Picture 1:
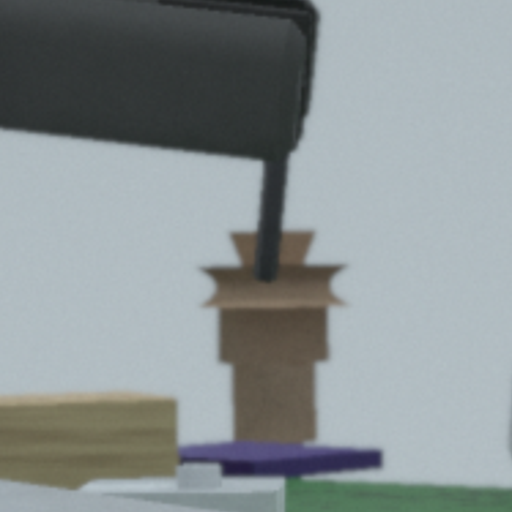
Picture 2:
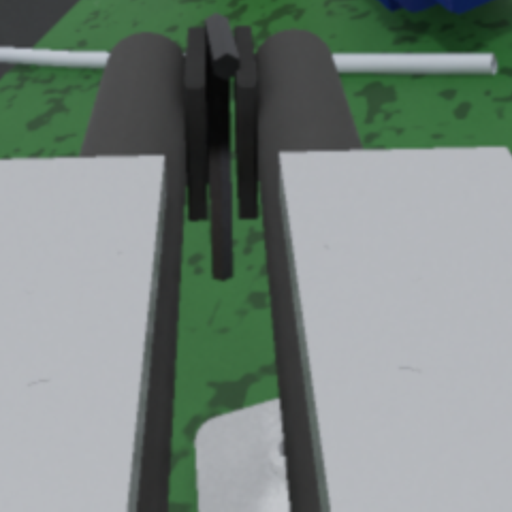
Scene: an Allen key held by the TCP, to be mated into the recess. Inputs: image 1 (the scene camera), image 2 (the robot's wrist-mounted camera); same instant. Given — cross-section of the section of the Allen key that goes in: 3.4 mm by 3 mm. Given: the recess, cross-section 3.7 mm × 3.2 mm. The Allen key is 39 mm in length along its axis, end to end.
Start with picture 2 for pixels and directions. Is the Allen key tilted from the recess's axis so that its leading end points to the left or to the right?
Left
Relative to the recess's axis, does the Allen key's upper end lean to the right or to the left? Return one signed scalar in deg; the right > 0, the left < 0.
18
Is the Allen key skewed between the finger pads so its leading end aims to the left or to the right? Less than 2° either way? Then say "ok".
ok
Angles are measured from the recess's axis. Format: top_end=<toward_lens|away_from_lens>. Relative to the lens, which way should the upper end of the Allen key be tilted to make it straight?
top_end=toward_lens
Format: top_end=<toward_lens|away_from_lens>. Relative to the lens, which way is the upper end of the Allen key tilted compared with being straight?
top_end=away_from_lens
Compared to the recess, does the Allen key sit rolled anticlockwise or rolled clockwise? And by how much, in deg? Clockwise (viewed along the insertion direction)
Anticlockwise, 2°
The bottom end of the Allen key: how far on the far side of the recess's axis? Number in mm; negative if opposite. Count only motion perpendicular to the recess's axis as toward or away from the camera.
9.6
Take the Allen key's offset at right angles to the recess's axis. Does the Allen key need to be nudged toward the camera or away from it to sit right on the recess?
Toward it
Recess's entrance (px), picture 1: (198, 466)
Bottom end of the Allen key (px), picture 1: (264, 279)
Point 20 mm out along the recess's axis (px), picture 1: (195, 321)
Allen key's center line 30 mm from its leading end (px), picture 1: (286, 57)
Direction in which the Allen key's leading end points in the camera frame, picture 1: [-0.09, 0.86, 0.49]
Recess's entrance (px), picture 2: (289, 447)
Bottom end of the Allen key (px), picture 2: (222, 275)
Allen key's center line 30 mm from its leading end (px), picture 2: (218, 79)
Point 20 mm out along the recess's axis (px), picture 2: (249, 351)
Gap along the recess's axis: 25.5 mm
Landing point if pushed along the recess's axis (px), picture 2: (272, 396)
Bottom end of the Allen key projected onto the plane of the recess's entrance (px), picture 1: (267, 464)
